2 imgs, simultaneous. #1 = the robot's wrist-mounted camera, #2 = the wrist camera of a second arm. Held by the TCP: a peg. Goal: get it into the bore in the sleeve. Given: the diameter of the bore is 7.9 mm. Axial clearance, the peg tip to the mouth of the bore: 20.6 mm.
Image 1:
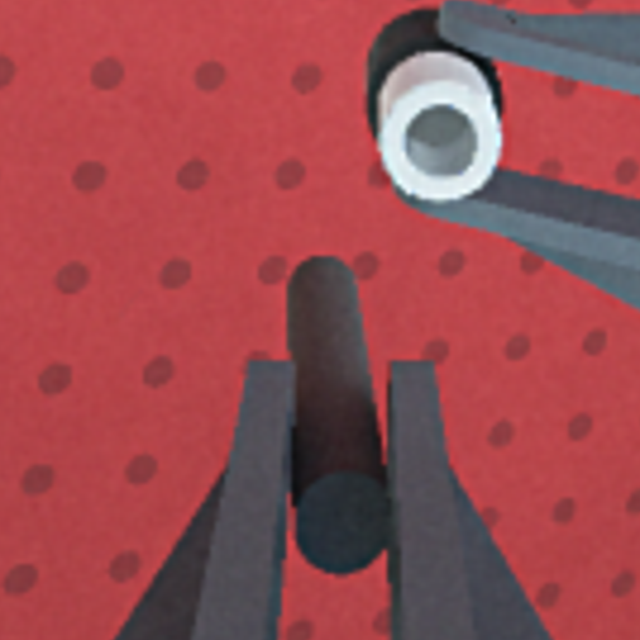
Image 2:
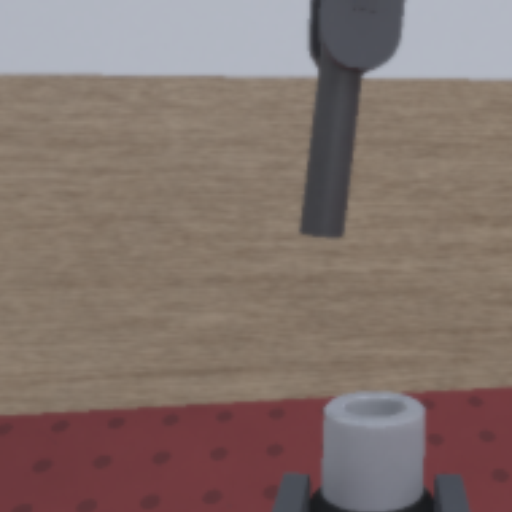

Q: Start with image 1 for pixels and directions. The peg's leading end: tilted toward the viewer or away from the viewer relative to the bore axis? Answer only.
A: Away

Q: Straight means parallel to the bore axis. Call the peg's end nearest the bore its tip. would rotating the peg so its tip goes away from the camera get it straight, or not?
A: no

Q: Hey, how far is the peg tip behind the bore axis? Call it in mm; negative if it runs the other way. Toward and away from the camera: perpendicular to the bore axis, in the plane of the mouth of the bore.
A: 5

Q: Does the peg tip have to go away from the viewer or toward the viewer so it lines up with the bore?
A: Toward

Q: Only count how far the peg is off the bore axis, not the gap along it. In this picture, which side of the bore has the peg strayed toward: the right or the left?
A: It has strayed toward the left.

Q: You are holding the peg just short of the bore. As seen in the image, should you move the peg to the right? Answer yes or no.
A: Yes

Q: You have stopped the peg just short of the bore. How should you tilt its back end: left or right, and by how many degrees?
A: Left, 4°

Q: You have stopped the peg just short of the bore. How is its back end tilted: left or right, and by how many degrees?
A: Right, 4°
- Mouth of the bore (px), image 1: (440, 142)
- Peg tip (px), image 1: (321, 291)
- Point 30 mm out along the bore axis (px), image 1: (462, 281)
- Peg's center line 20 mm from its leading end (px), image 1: (332, 406)
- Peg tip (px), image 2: (321, 234)
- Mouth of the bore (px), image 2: (374, 405)
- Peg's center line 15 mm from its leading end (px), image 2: (333, 129)
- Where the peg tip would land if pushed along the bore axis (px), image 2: (316, 382)
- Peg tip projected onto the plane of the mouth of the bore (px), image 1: (327, 193)

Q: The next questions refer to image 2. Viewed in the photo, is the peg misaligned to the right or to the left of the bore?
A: Left

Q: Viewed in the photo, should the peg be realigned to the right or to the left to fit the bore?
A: Right
